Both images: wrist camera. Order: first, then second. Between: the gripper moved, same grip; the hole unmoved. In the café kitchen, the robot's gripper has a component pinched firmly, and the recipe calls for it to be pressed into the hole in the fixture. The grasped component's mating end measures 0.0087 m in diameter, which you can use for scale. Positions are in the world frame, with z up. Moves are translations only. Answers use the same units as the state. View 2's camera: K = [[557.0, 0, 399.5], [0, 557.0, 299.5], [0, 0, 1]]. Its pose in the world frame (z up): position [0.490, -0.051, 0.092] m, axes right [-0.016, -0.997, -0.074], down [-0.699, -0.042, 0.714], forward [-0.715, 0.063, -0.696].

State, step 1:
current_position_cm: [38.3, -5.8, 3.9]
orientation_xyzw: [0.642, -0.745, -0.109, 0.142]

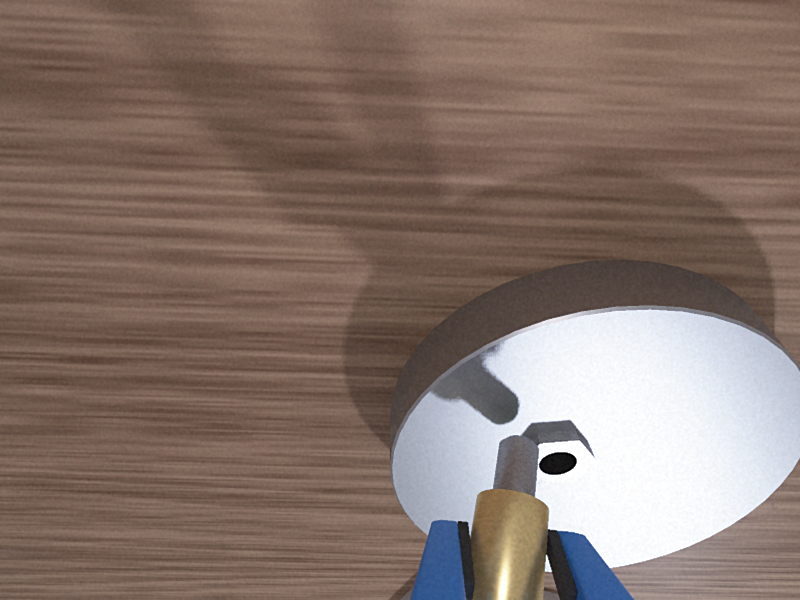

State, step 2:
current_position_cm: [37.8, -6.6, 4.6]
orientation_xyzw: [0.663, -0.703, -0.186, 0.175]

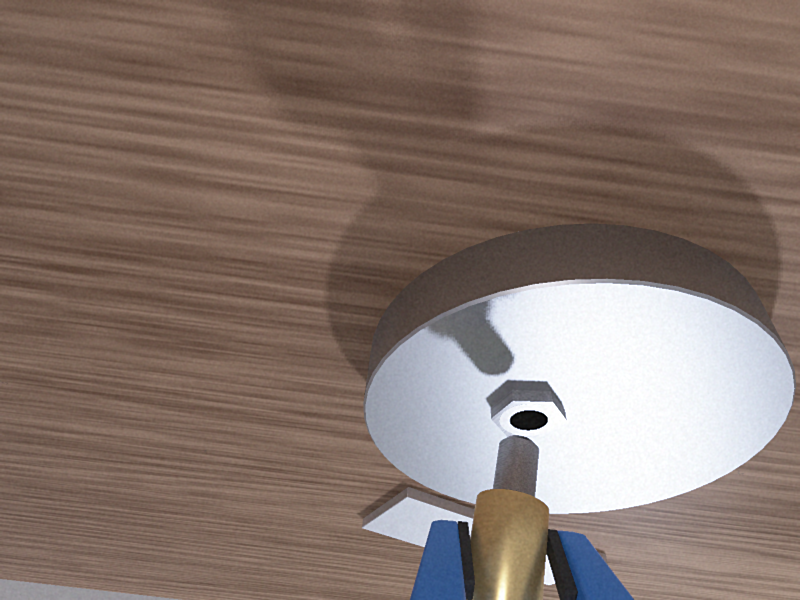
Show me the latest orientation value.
[0.663, -0.703, -0.186, 0.175]

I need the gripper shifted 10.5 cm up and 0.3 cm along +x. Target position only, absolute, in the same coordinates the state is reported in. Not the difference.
[38.1, -6.6, 15.1]
